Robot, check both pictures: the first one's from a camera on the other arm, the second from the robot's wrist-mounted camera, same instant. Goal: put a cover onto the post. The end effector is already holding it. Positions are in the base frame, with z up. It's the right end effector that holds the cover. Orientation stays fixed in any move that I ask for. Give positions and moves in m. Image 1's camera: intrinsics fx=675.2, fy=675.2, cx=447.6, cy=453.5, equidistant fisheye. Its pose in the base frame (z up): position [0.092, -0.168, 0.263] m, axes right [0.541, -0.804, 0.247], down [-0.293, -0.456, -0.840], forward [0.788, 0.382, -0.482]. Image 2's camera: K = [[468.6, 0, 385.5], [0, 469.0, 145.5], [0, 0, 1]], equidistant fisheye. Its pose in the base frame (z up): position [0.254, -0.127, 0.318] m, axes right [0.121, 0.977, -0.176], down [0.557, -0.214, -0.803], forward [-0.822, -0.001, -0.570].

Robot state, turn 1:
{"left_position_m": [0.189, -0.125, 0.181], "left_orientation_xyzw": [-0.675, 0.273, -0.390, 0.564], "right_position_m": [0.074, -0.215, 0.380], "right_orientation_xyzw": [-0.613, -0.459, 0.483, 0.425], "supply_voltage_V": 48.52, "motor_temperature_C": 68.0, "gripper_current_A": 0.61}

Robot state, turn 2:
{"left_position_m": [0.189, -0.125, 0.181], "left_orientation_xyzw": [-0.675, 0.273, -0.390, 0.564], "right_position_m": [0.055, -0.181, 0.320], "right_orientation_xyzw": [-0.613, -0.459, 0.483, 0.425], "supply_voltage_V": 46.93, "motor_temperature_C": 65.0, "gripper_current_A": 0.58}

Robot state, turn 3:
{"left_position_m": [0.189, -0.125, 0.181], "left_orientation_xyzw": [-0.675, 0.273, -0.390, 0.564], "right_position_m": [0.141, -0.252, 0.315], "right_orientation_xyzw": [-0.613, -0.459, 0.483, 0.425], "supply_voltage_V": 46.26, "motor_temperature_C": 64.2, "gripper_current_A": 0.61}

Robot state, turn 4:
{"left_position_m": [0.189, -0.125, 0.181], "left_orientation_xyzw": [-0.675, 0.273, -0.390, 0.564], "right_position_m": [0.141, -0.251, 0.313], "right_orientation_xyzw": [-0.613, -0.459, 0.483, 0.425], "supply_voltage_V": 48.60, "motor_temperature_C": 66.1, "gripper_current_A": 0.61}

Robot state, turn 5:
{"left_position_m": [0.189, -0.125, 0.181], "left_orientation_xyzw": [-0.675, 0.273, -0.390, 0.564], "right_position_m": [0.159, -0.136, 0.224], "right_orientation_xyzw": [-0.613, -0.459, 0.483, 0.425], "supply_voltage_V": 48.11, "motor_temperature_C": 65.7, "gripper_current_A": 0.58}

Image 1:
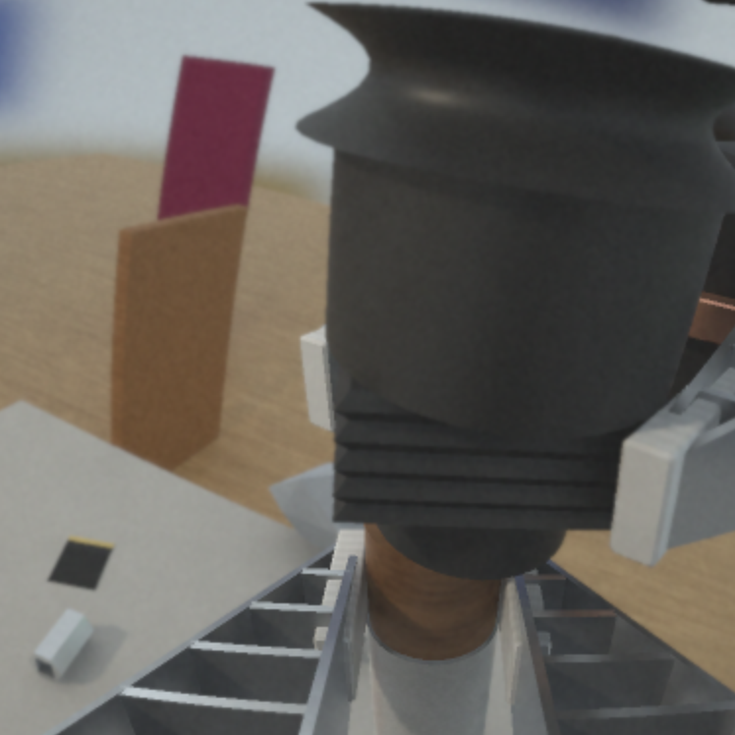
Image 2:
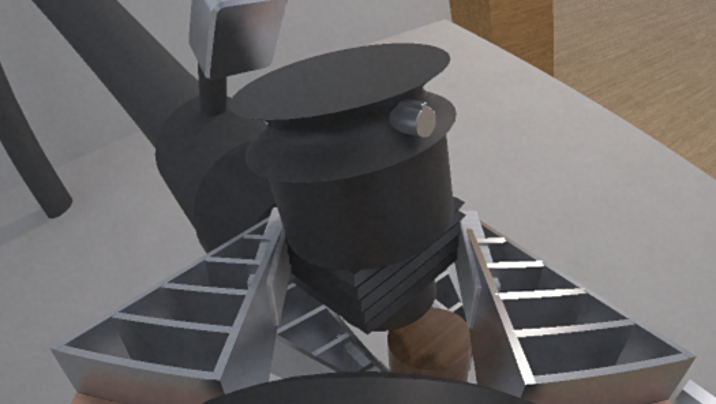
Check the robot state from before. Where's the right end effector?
[0.159, -0.136, 0.224]
